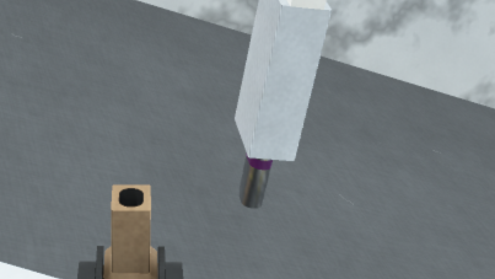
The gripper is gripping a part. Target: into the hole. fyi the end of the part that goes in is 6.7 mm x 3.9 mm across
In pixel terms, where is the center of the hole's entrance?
[131, 197]
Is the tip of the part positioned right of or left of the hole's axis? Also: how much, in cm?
right, 2.1 cm
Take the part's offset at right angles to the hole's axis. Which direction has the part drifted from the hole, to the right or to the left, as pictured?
It has drifted to the right.
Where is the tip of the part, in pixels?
[249, 199]
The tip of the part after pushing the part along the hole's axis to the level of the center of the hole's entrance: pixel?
[249, 201]
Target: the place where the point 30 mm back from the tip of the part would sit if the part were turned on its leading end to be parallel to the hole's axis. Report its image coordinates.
[262, 36]
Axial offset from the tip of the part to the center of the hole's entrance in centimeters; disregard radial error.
0.0 cm
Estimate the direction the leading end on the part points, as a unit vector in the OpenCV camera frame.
[-0.12, 0.82, 0.56]
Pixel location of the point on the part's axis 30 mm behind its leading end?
[286, 39]
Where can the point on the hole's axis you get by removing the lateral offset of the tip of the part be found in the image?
[131, 195]
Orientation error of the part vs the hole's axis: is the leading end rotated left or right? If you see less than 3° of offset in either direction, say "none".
left
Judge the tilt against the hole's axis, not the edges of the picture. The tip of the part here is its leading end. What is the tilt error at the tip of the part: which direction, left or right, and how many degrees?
Left, 7°
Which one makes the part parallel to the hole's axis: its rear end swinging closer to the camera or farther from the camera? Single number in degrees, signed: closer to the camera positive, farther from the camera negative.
-1
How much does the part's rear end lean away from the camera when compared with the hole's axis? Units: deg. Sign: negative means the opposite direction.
-1
